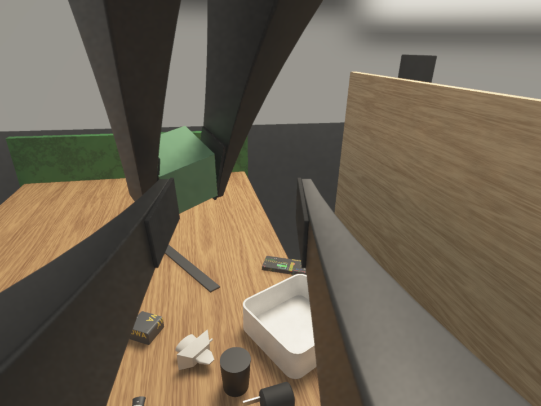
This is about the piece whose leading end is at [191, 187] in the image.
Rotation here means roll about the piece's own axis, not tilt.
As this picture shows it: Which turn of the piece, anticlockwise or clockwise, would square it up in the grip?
clockwise
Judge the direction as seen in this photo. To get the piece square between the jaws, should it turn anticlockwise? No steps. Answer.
no
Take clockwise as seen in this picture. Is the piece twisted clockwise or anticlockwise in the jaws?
anticlockwise
